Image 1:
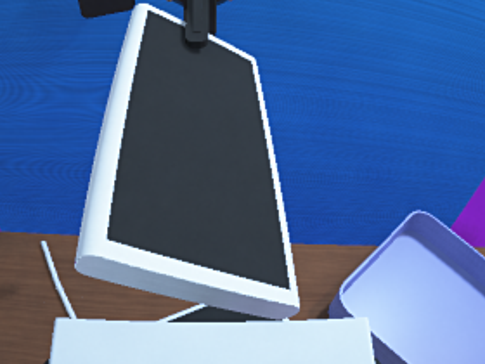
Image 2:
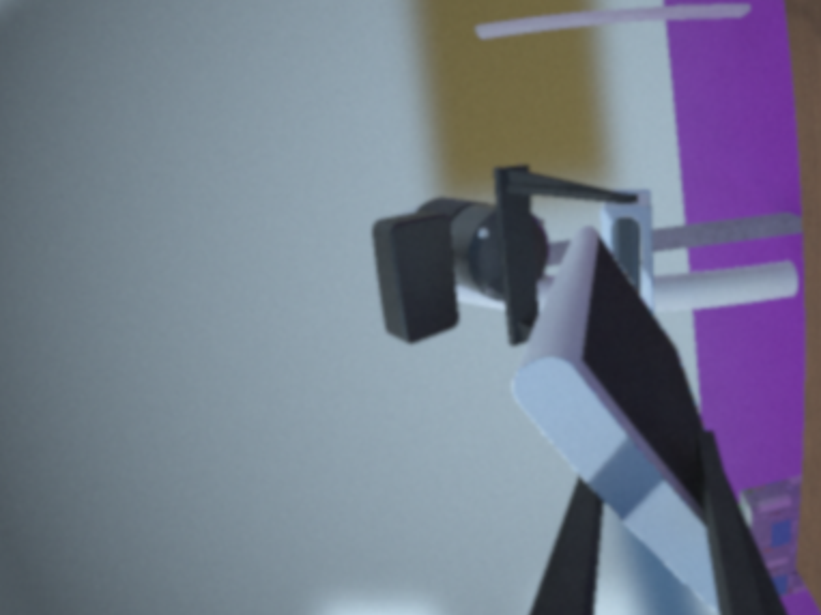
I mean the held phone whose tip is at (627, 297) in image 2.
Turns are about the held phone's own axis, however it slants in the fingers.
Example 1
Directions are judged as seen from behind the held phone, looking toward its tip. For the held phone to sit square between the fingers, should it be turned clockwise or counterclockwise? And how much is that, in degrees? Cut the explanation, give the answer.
clockwise, 32 degrees
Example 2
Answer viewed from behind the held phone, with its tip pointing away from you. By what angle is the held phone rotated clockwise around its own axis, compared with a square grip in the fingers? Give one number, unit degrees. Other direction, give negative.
-32
